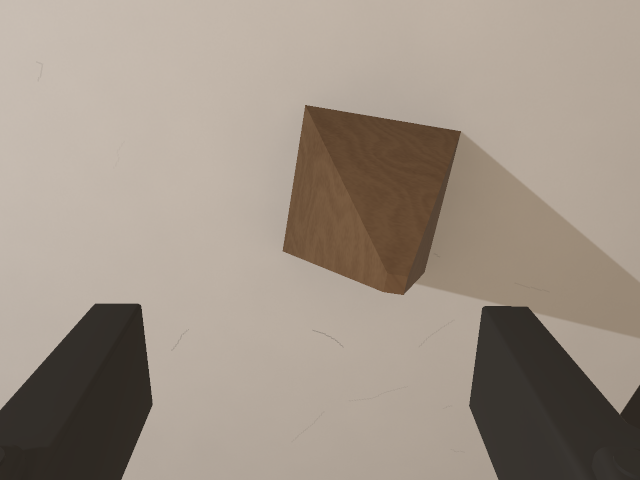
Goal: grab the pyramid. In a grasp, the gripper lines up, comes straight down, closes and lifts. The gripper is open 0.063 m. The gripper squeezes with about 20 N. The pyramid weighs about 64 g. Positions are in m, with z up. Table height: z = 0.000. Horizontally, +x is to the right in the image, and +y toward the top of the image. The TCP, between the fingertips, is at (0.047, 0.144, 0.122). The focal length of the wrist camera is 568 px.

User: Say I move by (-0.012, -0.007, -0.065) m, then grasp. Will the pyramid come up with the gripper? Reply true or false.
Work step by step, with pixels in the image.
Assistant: Open fingertips: (170, 256) and (378, 257)
Their height above the table: 0.057 m
Way in: a finger hits the pyramid at (389, 273).
Answer: false
